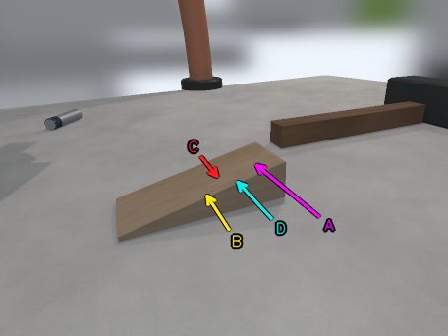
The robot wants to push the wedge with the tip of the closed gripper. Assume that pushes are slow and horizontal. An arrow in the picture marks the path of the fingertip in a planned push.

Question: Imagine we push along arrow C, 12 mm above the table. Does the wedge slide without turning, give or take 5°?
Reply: Yes.
